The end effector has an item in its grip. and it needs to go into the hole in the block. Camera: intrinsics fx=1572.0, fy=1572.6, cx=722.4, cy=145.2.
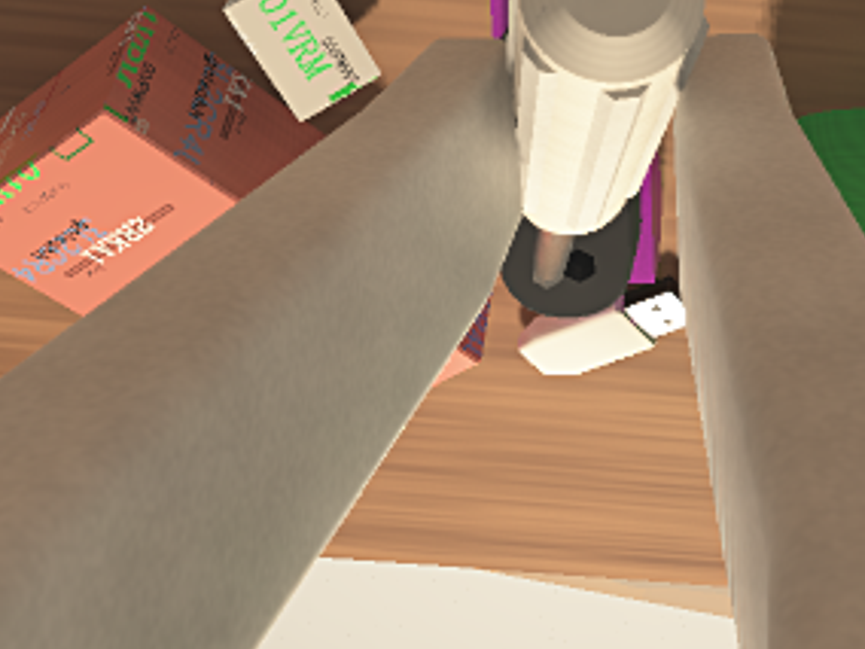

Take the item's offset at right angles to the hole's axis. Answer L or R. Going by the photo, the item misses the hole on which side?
L
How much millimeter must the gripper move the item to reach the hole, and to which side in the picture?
5 mm to the right
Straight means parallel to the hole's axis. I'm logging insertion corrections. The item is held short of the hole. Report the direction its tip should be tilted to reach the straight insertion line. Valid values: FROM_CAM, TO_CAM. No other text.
TO_CAM
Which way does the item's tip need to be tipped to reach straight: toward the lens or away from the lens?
Toward the lens, by 33°.
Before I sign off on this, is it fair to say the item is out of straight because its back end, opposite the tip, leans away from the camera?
No
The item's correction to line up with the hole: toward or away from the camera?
Toward
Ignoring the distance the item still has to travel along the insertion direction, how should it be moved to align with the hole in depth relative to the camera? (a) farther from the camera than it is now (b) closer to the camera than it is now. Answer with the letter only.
b
